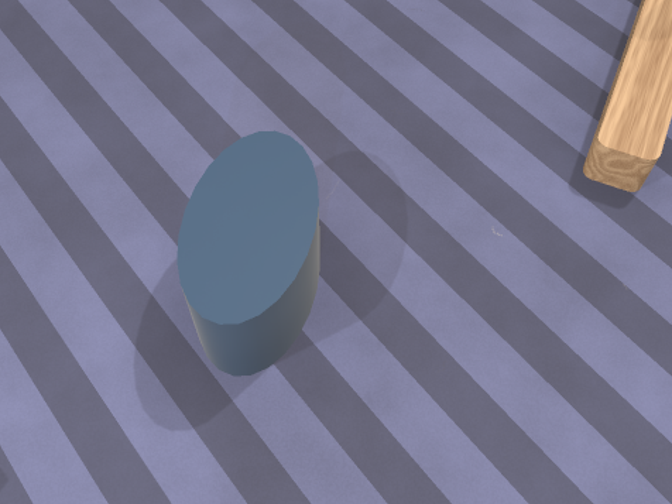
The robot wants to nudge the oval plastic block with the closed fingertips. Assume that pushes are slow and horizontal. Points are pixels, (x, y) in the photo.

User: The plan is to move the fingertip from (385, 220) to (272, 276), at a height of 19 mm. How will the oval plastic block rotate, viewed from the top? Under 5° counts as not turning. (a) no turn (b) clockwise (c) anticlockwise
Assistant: b
